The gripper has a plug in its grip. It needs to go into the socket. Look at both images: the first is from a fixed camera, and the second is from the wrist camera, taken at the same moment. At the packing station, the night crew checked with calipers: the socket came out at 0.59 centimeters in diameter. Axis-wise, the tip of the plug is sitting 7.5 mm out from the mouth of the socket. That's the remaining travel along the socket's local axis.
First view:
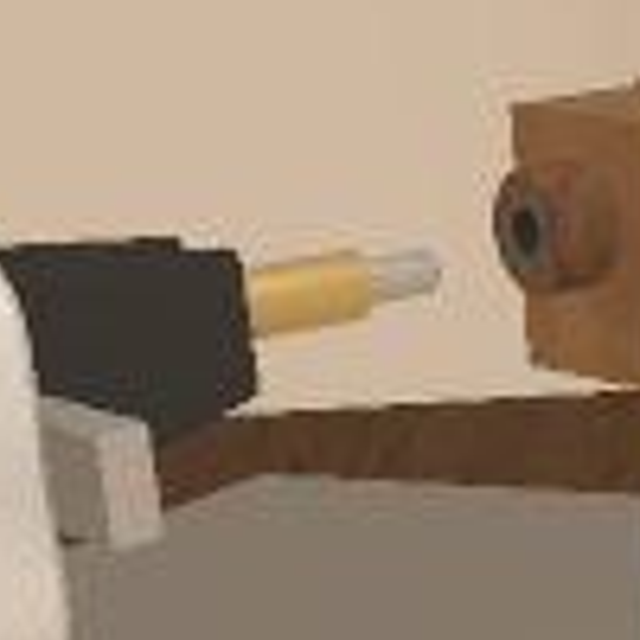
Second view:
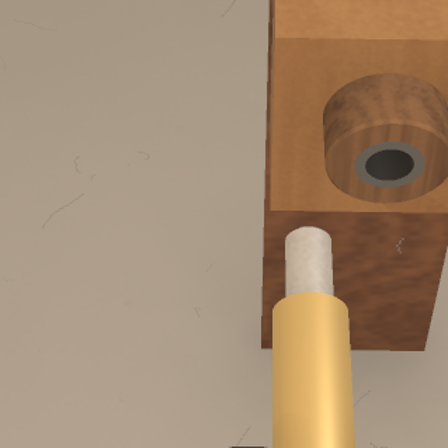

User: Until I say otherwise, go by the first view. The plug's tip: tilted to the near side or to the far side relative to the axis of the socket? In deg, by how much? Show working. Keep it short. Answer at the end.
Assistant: If it were straight, the plug would be seen about 59° from end-on
It's seen about 59° from end-on
Its rear end leans 59 - 59 = 0°
Final answer: 0 deg
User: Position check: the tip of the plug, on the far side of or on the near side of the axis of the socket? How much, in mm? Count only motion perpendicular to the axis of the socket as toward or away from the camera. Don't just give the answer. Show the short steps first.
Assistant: The first view: tip at (432, 270), socket at (526, 232)
The second view: tip at (308, 235), socket at (389, 165)
Let g be the gap along the axis, d the offset away from the first view's camera, and s the offset downward in the first view
s ≈ 2.5 mm
In the first view it looks 12.0 mm out along the axis: 0.85 g + 0.53 d = 12.0
In the second view it looks -10.5 mm across the axis (right is positive): -1.0 d + 0.04 s = -10.5
Solving: g = 7.5 mm, d = 10.6 mm
Final answer: far side, 10.6 mm
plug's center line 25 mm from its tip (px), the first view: (253, 302)
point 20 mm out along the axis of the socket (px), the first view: (385, 257)
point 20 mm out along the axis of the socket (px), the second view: (402, 304)
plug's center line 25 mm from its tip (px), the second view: (313, 427)
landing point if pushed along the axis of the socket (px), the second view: (306, 187)
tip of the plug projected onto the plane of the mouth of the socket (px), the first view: (484, 261)
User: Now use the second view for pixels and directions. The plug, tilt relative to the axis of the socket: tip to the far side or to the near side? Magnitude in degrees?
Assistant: 0 deg
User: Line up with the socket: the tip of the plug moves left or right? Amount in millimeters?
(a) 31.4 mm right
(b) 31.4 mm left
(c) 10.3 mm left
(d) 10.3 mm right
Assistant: d
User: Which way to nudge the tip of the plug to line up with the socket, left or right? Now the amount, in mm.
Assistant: right, 10.3 mm
